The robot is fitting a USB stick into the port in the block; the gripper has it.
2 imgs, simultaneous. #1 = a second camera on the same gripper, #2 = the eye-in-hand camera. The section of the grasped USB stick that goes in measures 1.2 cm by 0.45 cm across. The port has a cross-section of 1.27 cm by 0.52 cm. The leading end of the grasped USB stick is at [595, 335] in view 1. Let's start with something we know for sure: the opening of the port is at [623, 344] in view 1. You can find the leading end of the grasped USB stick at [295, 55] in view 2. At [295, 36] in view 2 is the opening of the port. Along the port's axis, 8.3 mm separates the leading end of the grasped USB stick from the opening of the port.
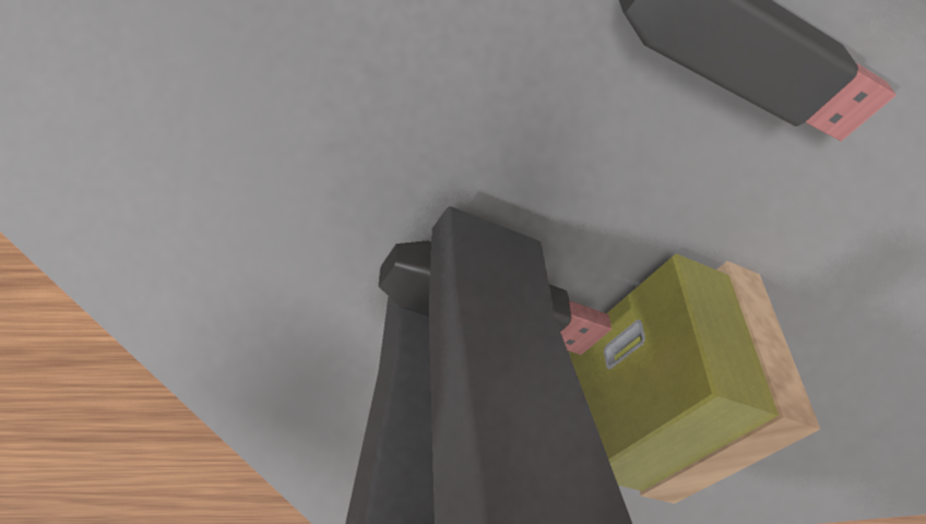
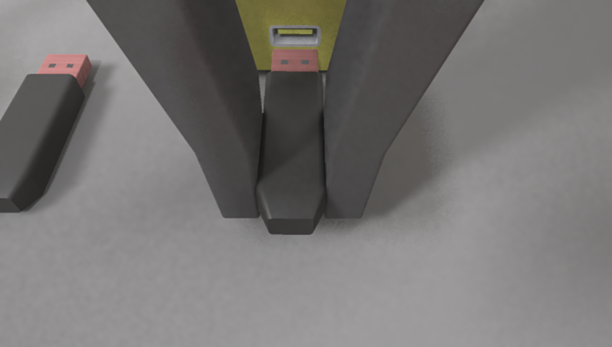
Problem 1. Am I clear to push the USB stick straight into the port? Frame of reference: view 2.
Yes. It's lined up and straight, so guide it straight in.
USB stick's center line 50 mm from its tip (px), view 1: [403, 270]
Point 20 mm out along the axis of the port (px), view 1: [555, 322]
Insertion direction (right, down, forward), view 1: [0.88, 0.31, 0.36]
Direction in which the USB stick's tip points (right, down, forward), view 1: [0.88, 0.31, 0.36]
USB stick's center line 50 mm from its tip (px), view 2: [291, 210]
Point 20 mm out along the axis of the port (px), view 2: [293, 83]
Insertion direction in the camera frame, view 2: [0.00, -0.79, 0.61]
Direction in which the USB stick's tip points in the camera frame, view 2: [0.00, -0.79, 0.61]
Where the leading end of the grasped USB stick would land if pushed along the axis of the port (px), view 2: [295, 36]
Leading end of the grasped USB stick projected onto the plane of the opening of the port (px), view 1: [623, 344]
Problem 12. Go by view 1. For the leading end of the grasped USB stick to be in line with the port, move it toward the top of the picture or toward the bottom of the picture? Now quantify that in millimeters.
Down, 0.1 mm
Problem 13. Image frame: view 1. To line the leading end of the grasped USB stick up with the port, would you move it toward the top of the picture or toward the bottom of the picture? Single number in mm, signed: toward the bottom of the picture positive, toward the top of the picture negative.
0.1
